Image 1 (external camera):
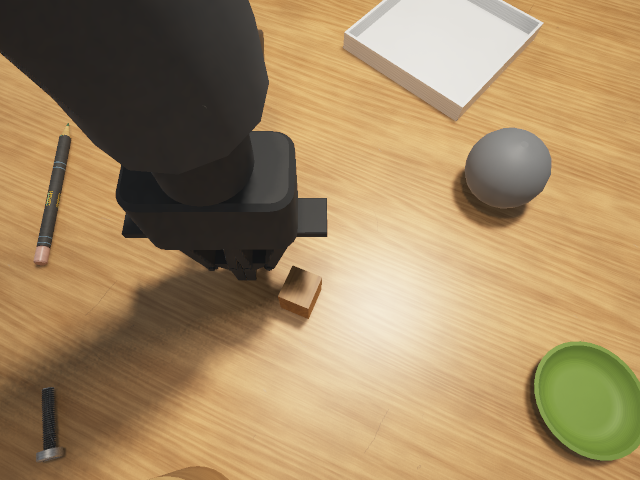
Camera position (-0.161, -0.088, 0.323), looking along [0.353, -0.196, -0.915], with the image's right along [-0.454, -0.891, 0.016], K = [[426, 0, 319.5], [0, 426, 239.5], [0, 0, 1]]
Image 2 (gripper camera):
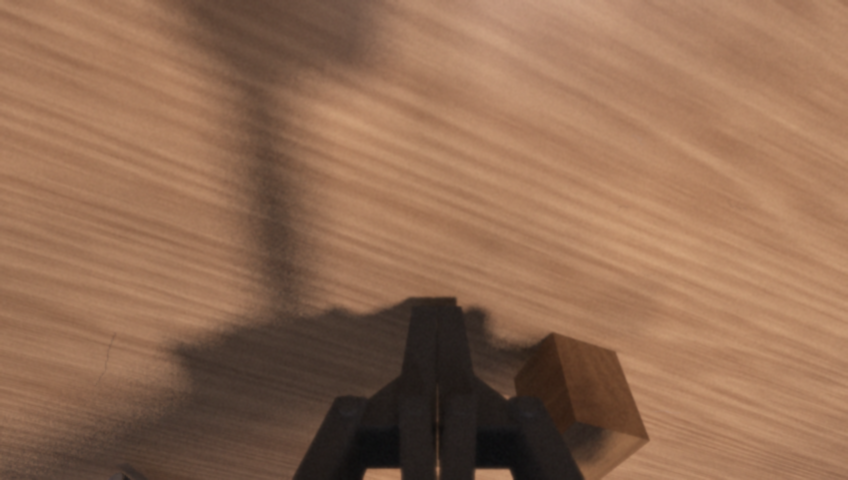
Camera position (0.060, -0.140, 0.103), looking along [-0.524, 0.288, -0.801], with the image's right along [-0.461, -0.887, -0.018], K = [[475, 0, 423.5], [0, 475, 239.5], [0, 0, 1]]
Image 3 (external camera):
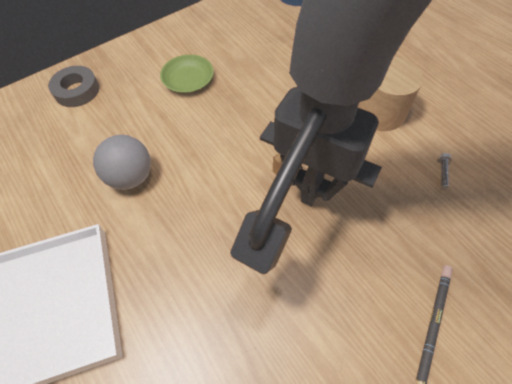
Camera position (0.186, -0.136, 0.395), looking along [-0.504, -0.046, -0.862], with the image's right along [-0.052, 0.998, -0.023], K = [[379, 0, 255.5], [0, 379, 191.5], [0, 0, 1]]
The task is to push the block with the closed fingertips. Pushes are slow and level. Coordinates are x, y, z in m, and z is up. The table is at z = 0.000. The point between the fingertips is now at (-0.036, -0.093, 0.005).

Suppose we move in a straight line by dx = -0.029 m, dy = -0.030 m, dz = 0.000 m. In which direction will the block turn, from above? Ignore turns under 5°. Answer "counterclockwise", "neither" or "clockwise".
clockwise
